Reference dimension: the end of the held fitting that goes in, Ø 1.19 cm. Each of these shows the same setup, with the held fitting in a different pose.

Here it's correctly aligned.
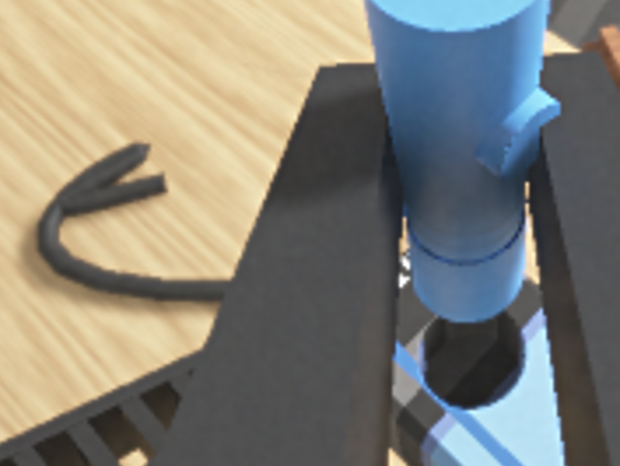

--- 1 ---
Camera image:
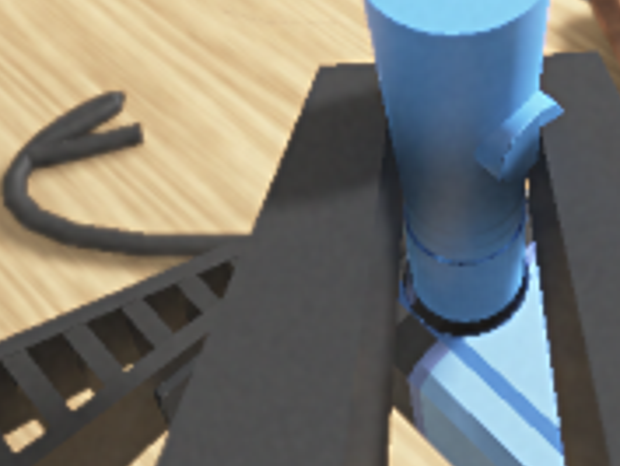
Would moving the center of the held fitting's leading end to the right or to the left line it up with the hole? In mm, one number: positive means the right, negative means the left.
-0.1
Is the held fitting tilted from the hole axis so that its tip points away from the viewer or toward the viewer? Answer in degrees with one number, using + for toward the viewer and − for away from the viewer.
0
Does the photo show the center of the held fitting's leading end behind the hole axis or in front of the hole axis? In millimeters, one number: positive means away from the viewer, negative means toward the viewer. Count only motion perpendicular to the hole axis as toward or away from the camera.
+0.4
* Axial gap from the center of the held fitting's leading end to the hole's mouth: 0.8 mm

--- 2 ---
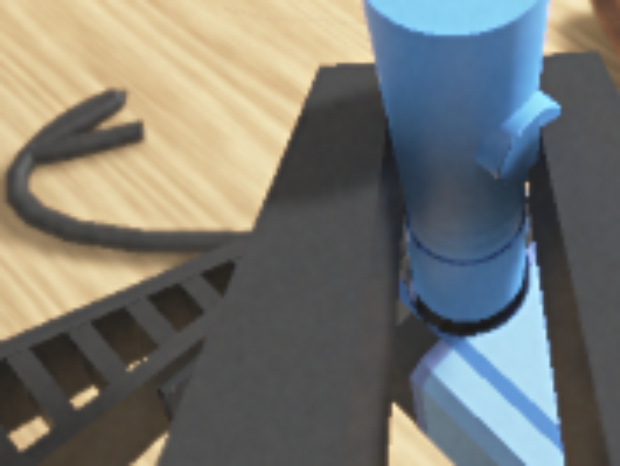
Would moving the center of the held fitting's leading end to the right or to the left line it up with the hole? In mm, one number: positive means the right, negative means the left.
0.0
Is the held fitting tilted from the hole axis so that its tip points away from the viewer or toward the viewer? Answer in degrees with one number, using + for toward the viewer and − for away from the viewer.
0
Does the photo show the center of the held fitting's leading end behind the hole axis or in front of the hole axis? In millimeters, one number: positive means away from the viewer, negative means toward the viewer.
+0.1
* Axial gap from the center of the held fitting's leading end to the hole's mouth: 1.4 mm

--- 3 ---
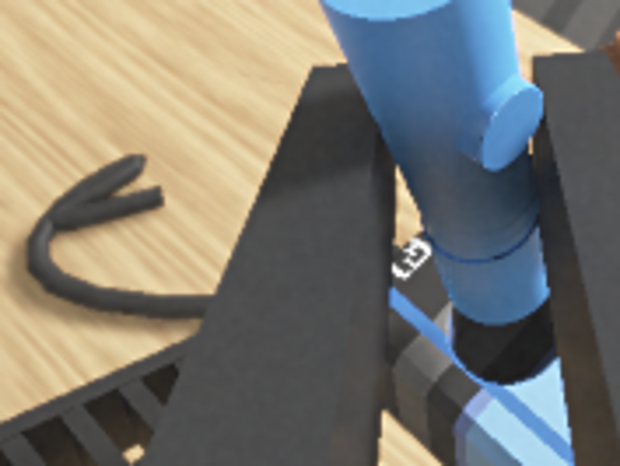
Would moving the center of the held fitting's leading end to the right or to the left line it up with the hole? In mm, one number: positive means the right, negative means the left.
+0.7
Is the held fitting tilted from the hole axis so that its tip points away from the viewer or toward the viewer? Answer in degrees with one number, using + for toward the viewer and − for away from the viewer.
-2
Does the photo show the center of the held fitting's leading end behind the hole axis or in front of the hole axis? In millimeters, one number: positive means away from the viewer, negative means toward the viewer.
+1.3
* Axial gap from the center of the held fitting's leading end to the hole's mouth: 9.2 mm

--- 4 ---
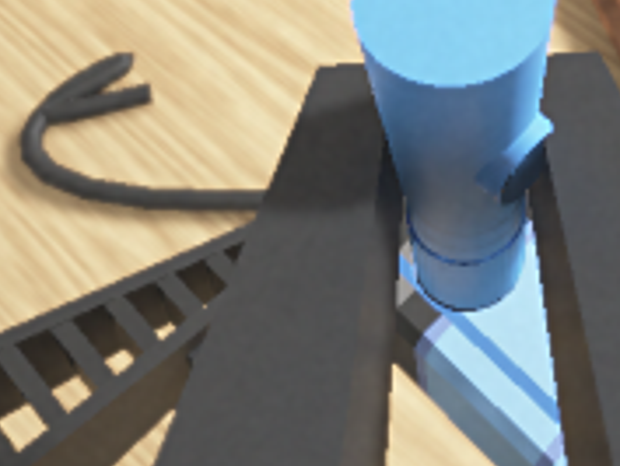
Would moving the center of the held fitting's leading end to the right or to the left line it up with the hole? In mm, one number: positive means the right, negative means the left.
-0.3
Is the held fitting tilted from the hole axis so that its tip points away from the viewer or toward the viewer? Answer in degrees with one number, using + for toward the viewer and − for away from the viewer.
-2
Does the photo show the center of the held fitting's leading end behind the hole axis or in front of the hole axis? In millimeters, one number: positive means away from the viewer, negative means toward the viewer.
-4.2
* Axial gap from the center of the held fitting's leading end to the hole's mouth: 10.8 mm

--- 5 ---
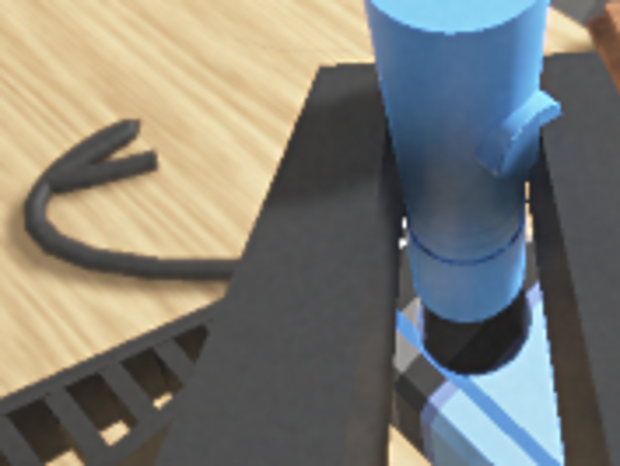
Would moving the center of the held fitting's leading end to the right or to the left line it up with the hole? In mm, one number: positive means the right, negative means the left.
+0.4
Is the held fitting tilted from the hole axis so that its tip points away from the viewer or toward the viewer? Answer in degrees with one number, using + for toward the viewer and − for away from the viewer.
0
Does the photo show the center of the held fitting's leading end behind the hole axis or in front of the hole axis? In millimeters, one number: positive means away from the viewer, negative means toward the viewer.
+0.1
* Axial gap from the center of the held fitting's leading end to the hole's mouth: 12.1 mm

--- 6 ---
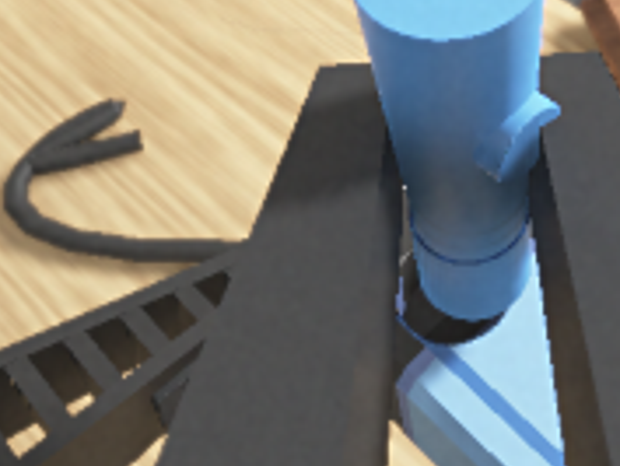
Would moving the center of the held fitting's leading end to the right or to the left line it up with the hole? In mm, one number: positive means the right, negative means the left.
-2.4
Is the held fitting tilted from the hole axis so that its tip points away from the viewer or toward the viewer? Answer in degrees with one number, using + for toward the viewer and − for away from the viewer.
-1
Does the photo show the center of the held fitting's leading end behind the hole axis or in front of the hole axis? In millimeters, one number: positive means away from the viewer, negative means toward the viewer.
-0.6
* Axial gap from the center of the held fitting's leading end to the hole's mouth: 5.3 mm

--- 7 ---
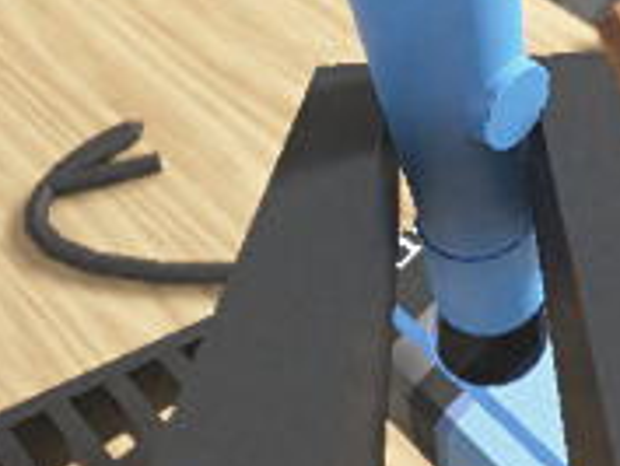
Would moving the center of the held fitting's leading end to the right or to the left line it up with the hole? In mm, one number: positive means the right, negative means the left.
-0.1
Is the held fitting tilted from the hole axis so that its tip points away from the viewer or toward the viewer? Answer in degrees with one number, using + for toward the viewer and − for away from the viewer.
+7
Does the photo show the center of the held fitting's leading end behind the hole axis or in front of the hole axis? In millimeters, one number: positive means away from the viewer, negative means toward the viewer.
+0.1
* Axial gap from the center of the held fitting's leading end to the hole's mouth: 10.4 mm
